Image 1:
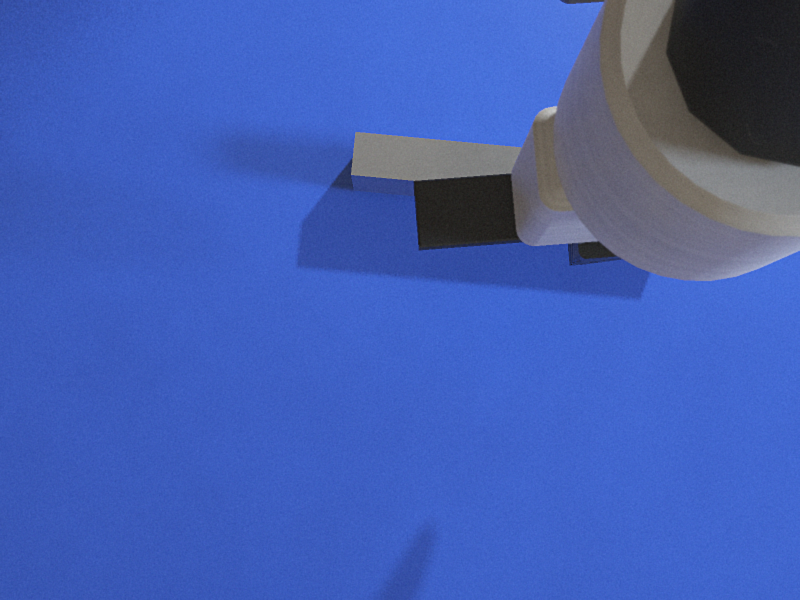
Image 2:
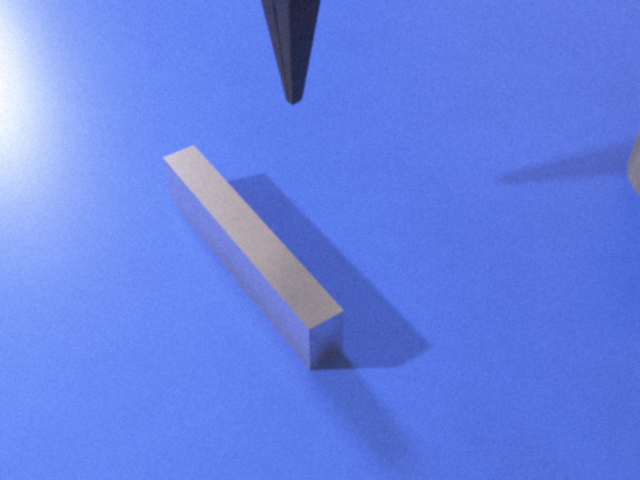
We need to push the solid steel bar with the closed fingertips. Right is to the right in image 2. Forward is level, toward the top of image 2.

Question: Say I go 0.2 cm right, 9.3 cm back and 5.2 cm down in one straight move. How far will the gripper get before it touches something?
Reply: About 9.6 cm
